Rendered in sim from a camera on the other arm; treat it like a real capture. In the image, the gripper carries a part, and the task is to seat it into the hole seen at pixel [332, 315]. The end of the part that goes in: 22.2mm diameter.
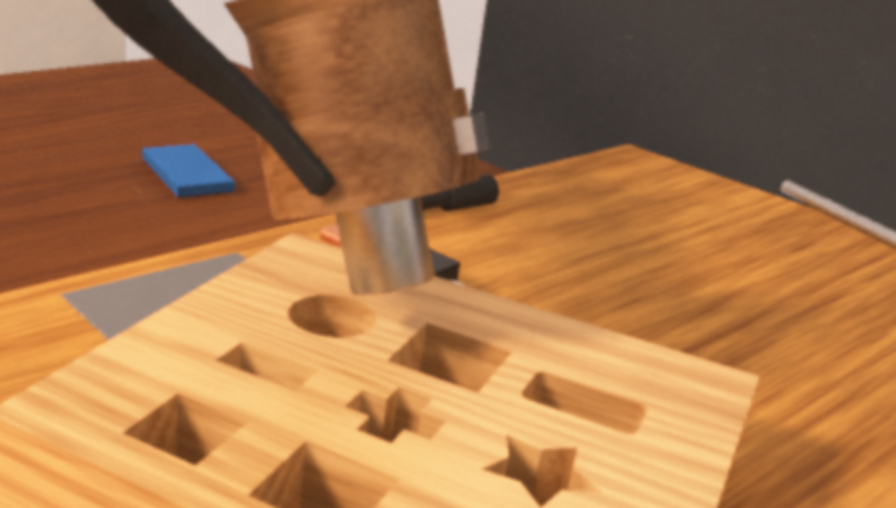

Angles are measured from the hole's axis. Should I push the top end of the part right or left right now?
Right
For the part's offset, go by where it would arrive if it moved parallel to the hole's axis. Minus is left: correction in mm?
-15.1 mm
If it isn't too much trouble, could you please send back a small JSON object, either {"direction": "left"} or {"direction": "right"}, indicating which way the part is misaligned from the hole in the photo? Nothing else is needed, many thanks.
{"direction": "right"}
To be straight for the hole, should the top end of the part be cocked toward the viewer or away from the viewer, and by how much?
Toward the viewer, 17°
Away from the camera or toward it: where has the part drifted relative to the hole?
Toward it
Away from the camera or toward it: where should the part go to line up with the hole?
Away from it
